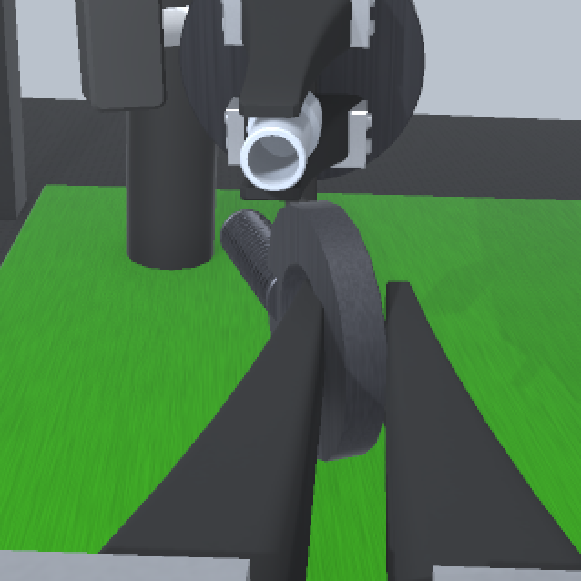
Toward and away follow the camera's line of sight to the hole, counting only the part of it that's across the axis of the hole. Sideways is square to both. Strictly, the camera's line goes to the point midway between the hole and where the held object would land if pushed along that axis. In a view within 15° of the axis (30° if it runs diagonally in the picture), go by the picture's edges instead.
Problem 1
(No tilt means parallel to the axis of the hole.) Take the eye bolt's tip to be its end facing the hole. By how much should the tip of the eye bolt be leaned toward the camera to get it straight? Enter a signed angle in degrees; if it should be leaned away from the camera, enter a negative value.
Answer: 8°

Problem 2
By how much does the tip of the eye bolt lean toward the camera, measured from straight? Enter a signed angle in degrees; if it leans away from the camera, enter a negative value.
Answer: -8°

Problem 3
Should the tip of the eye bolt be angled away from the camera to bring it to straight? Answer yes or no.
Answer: no

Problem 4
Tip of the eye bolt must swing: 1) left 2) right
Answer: 2

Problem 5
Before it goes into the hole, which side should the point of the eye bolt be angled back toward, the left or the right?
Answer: It should be angled back toward the right.

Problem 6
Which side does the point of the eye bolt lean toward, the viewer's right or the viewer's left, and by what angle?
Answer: The viewer's left, 20°

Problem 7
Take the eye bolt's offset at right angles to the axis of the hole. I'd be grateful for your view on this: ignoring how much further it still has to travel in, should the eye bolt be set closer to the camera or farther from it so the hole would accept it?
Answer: closer

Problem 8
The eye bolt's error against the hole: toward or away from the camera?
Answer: Away

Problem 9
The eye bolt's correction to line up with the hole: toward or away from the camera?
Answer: Toward
